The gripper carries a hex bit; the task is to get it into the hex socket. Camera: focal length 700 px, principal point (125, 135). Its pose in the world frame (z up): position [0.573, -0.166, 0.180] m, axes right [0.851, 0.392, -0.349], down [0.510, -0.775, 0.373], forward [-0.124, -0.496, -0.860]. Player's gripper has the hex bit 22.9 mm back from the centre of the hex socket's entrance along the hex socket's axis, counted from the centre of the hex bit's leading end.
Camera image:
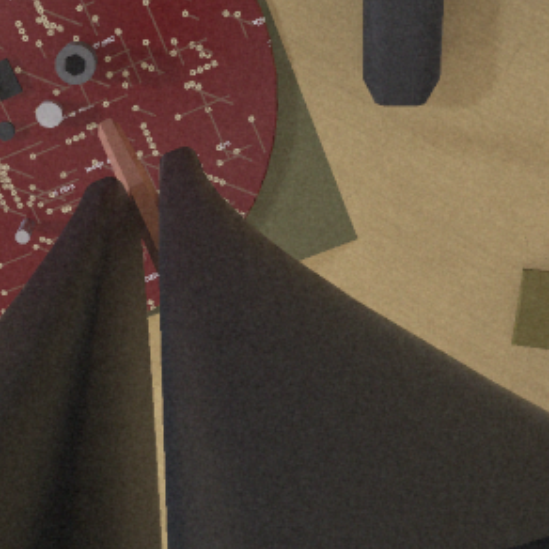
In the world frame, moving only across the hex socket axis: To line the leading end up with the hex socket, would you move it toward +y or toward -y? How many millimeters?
+y, 5 mm
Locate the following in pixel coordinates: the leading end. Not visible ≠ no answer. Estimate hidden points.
(108, 128)
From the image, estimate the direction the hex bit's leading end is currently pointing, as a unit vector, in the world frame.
[-0.41, -0.30, -0.86]
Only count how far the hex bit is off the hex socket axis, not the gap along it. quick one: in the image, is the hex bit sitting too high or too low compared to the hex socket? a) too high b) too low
b
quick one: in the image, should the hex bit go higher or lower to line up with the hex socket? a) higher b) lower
a
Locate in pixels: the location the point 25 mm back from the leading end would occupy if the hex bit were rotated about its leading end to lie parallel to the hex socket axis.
(100, 161)
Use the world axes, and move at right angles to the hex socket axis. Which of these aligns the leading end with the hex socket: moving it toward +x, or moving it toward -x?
-x
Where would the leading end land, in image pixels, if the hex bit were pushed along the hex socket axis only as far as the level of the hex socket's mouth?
(114, 106)
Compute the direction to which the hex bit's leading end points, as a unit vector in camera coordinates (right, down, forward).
[-0.17, -0.30, 0.94]
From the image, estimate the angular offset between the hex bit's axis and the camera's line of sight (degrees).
19.1°
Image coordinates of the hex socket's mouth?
(75, 65)
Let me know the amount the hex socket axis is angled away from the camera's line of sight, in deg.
11.4°
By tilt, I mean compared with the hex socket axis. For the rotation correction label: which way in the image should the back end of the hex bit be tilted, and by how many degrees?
Left, 12.0°
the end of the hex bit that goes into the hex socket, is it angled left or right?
left
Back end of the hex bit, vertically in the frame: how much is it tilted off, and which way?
2.7°, down
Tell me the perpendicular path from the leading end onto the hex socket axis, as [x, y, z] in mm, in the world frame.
[-13.5, 5.3, 1.6]
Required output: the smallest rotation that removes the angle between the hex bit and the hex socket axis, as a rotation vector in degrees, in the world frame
[3, -12, 2]
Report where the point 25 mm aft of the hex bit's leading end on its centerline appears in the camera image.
(127, 167)
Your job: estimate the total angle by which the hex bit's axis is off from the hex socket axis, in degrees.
12.3°
